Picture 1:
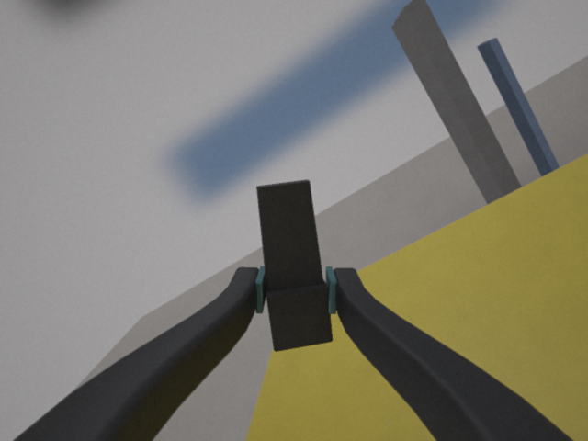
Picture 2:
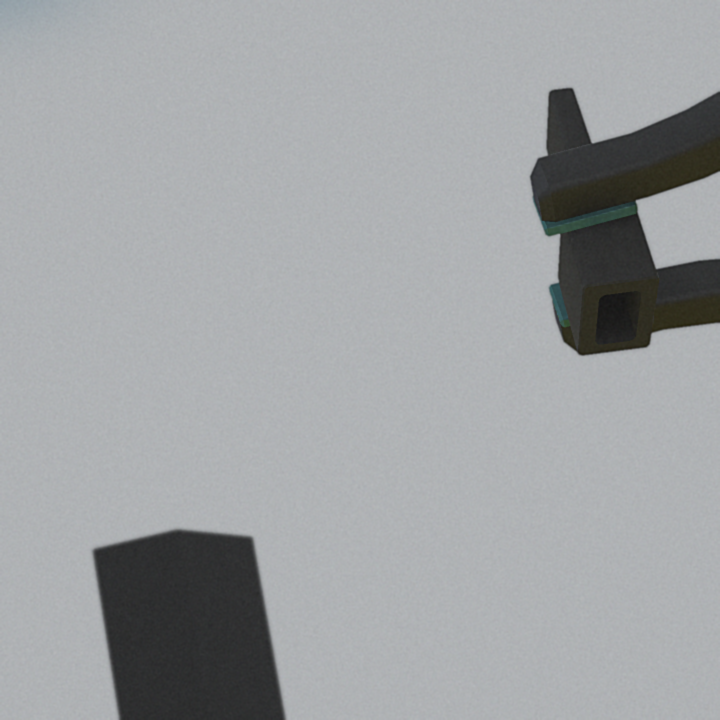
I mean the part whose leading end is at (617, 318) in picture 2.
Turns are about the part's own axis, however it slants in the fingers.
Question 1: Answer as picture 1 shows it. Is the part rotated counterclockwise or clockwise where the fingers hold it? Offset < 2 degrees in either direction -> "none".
Counterclockwise

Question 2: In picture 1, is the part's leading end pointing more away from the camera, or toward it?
Away
